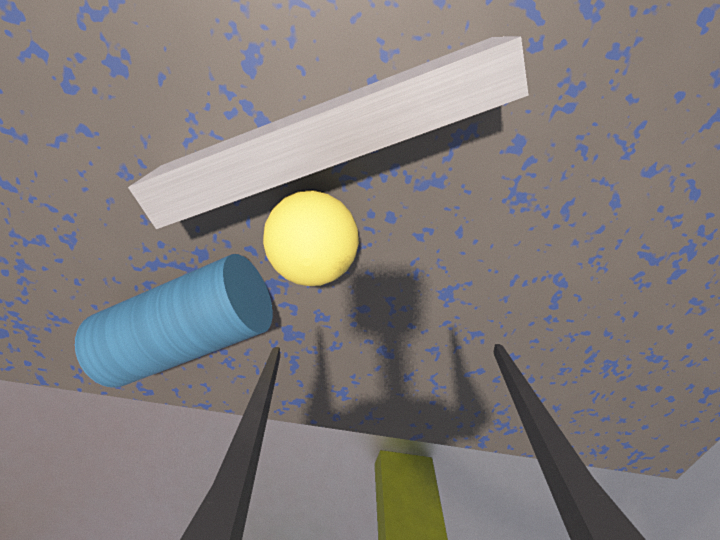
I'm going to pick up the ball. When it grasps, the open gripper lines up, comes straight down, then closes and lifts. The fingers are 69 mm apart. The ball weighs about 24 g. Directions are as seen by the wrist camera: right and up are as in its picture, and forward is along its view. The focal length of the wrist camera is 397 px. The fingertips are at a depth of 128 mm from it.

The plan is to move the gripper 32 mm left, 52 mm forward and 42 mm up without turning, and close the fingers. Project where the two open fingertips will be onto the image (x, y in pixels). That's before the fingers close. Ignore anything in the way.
(231, 234) and (384, 232)

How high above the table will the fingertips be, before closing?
20 mm

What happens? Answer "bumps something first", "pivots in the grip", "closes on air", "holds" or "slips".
holds

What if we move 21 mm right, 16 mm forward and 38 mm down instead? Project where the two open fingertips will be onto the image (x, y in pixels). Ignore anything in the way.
(347, 446) and (537, 443)

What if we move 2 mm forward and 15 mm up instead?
(281, 304) and (491, 301)

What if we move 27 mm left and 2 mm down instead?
(195, 357) and (409, 354)

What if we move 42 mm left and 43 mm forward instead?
(203, 330) and (363, 328)

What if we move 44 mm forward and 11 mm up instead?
(300, 304) and (459, 302)

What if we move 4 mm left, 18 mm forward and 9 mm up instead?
(277, 316) and (465, 314)

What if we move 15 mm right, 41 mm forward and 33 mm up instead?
(334, 252) and (497, 250)
